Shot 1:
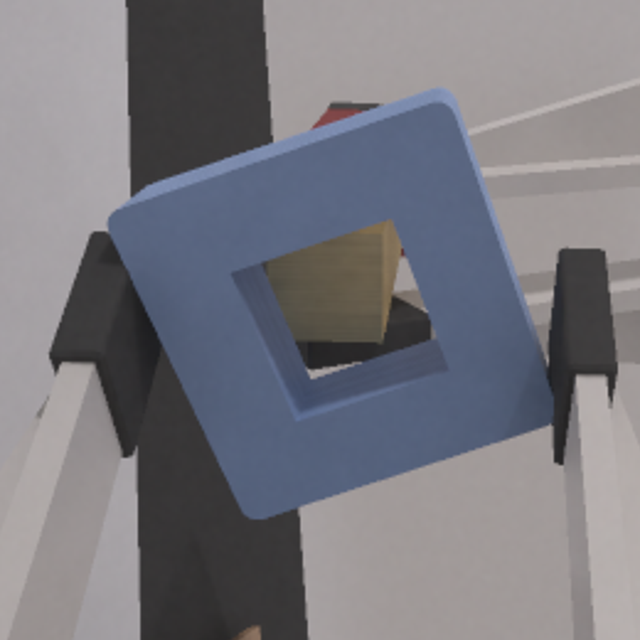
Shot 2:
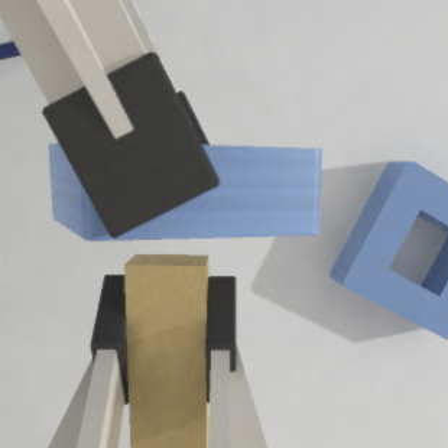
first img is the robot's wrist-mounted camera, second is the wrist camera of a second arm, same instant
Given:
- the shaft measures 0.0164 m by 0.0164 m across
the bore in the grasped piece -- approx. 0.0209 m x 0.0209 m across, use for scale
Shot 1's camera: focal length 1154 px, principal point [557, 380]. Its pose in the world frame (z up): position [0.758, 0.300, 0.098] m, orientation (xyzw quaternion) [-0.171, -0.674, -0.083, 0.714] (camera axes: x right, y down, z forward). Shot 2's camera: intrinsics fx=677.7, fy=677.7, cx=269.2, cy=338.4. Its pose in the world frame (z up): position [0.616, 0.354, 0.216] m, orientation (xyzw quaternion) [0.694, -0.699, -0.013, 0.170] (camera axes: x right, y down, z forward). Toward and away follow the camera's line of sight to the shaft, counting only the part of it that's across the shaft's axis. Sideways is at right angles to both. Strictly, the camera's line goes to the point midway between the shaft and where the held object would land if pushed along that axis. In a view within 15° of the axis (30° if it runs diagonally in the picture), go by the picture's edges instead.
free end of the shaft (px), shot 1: [325, 287]
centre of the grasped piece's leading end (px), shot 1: [353, 288]
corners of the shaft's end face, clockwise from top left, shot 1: [265, 229], [382, 234], [382, 342], [269, 339]
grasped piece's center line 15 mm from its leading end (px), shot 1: [342, 321]
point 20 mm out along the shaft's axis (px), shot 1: [307, 330]
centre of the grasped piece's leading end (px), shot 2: [176, 226]
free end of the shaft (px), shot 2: [169, 259]
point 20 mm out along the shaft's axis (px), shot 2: [167, 162]
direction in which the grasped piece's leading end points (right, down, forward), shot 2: [-0.02, 0.97, 0.25]
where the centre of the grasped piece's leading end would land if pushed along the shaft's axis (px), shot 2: [177, 263]
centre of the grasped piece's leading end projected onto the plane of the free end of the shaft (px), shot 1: [358, 274]
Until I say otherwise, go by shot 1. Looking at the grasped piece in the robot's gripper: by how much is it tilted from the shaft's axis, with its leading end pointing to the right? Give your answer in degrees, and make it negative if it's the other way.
0.0
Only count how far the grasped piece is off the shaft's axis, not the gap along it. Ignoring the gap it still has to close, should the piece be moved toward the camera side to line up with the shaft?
No
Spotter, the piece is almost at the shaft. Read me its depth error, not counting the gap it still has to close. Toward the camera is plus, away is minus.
+4 mm
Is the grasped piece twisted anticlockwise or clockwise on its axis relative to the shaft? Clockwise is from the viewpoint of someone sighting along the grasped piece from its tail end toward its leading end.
anticlockwise
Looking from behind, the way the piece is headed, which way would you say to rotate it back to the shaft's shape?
Clockwise.
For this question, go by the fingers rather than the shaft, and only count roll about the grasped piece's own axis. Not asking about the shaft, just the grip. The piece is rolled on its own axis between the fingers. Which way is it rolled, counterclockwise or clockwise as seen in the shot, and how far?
Counterclockwise, 20.9°
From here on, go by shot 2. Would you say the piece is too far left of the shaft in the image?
No
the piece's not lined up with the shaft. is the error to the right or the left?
to the right
